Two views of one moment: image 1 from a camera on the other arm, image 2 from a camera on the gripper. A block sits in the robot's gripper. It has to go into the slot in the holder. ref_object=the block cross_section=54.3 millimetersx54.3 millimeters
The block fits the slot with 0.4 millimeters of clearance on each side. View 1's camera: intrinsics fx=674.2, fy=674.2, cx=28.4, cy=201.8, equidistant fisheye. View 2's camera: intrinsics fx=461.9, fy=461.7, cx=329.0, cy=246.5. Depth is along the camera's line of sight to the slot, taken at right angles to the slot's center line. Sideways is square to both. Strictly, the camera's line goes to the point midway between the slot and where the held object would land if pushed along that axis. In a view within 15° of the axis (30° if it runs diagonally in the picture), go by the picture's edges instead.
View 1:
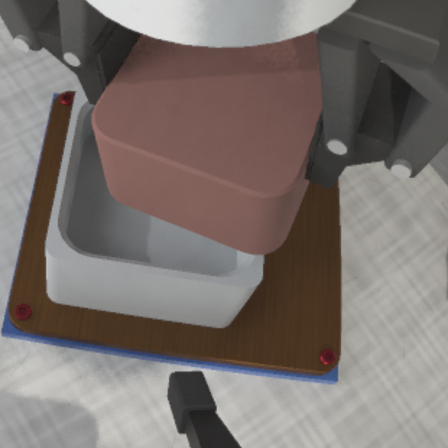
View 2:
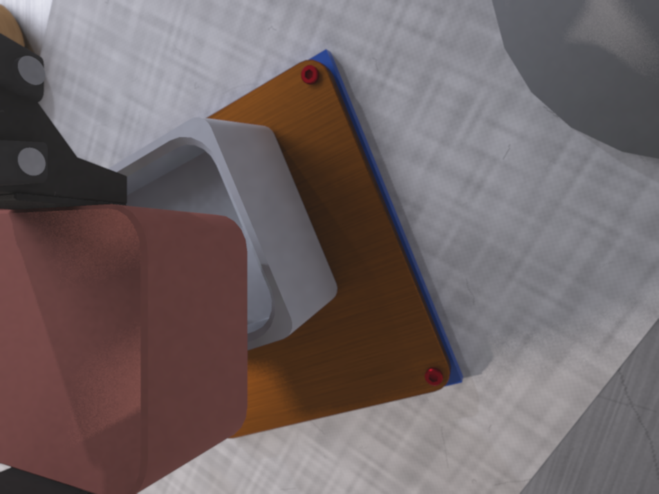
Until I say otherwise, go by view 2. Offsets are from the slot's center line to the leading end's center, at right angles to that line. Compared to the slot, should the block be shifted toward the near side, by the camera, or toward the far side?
Toward the far side, 3.7 mm.

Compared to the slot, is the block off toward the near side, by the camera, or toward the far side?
Toward the near side, 3.7 mm.

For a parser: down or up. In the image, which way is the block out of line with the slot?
down

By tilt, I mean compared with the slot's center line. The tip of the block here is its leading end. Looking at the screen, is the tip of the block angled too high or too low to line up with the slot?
Too low

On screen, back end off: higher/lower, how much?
Higher, 11°

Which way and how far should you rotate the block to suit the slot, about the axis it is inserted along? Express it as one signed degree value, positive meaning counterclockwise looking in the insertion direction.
+20°

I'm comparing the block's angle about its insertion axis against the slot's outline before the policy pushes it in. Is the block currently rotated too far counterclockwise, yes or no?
No.
